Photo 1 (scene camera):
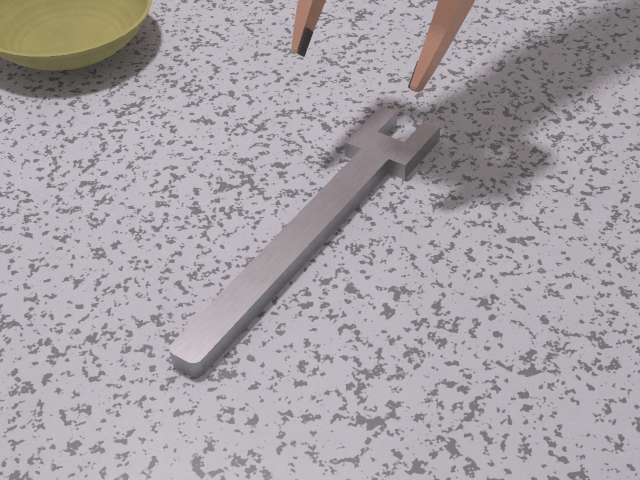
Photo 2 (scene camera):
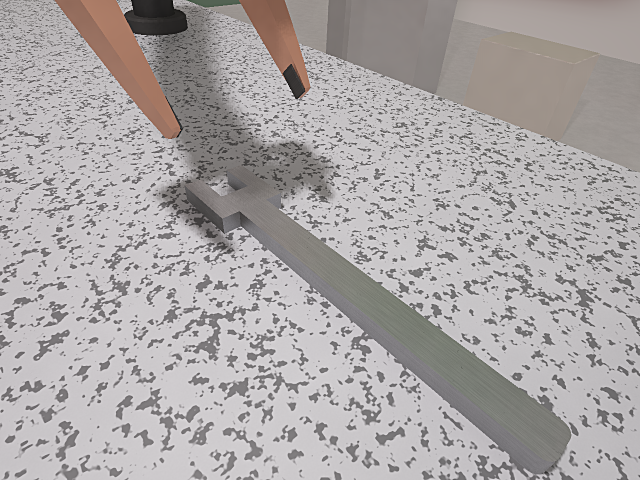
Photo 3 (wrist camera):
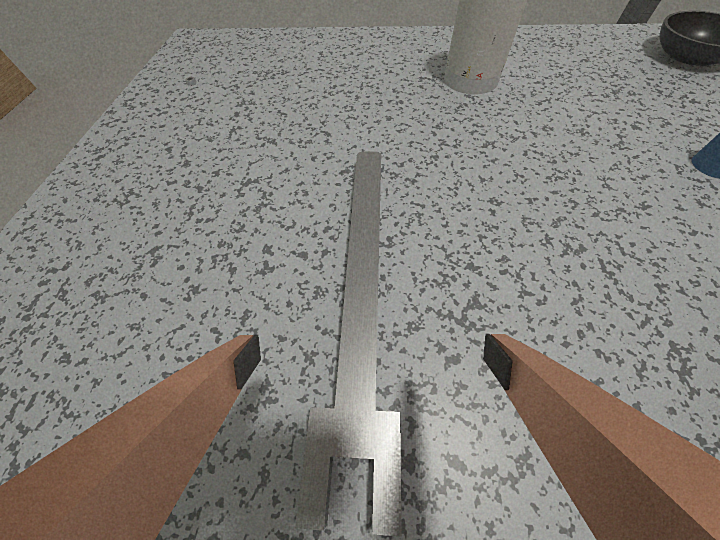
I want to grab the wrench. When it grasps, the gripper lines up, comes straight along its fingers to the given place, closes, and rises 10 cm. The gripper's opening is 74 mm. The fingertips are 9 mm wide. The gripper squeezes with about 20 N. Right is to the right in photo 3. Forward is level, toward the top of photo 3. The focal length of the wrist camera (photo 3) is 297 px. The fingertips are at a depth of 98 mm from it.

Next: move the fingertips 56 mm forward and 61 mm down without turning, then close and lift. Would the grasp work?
No.

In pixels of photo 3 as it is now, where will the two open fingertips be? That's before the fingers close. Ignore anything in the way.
[309, 284] and [431, 283]

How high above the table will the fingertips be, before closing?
20 mm
